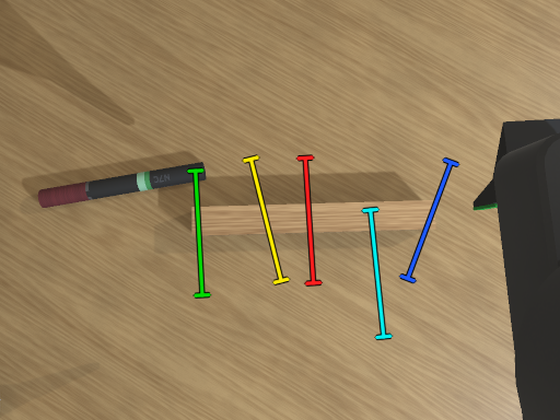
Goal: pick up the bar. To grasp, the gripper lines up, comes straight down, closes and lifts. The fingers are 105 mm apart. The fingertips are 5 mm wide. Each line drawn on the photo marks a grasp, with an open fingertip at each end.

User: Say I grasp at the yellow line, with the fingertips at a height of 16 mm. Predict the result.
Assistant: It's held firmly, and lifts cleanly.
